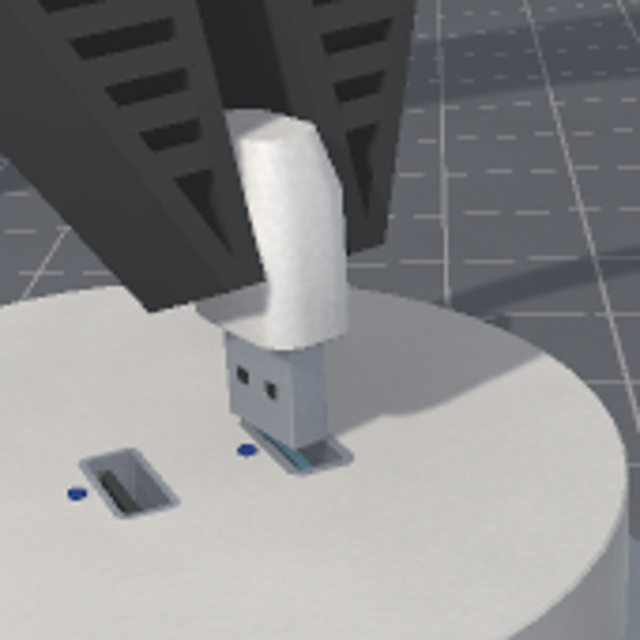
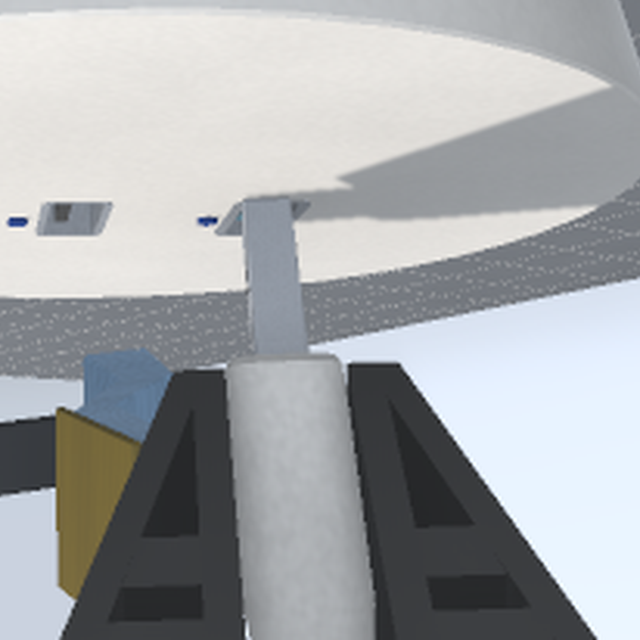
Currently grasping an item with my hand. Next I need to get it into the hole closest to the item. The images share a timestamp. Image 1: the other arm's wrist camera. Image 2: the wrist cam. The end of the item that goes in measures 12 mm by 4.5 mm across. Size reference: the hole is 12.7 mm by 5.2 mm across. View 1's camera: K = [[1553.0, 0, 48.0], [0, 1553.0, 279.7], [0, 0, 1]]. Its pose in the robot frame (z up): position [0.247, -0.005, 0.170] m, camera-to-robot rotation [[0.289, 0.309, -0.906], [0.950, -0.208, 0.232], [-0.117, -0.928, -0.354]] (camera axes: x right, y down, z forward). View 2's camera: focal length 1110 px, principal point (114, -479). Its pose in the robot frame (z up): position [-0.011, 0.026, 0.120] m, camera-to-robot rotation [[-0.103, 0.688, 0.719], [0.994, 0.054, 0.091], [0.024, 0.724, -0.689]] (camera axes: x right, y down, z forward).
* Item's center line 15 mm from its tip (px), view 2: (285, 411)

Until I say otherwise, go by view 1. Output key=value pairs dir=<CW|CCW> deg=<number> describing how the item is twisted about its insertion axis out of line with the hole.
dir=CCW deg=10.3

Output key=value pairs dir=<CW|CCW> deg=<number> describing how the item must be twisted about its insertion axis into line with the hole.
dir=CW deg=10.3

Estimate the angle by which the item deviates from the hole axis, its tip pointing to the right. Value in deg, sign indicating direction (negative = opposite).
0.2

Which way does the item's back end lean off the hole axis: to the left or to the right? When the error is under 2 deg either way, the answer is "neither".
neither
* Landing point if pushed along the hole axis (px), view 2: (264, 210)
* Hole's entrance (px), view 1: (295, 439)

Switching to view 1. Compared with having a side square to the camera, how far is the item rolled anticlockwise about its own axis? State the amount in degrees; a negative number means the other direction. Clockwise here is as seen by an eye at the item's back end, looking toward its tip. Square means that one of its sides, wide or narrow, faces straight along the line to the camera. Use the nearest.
33.1
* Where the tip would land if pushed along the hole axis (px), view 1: (278, 427)
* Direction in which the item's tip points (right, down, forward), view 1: [0.12, 0.93, 0.34]
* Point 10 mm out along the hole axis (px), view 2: (273, 343)
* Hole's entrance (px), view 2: (260, 218)

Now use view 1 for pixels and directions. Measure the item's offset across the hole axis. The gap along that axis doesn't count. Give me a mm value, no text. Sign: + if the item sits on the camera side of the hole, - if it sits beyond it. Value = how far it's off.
-3
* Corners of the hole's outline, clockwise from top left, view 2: (247, 203), (300, 202), (273, 233), (223, 233)
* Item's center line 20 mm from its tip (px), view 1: (264, 249)
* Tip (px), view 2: (264, 213)
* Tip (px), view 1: (278, 425)
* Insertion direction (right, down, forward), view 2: [-0.02, -0.72, 0.69]

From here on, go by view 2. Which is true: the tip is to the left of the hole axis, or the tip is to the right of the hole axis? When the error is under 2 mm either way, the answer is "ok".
ok

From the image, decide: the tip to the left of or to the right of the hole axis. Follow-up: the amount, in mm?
0 mm
